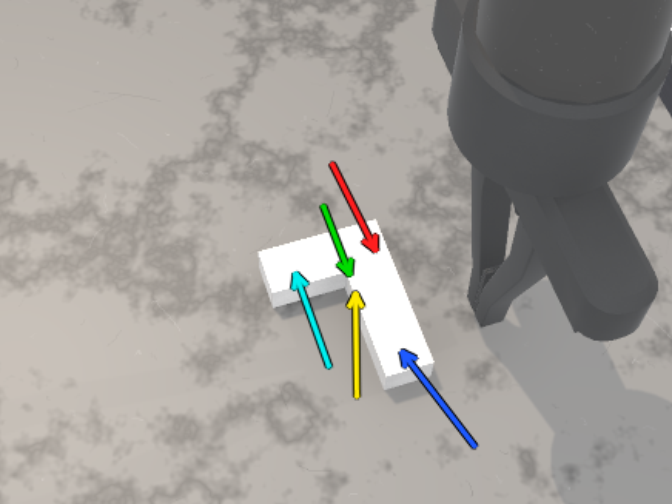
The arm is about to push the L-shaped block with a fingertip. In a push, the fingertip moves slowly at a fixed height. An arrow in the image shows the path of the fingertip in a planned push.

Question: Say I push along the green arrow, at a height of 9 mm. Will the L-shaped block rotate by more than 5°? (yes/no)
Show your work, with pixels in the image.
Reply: The push goes from (323, 206) to (349, 273).
In the image, it goes mostly down.
The center of mass is at (354, 292).
The push's line passes through the center of mass.
Pushing down, through the center of mass, slides it with almost no turn.
Answer: no
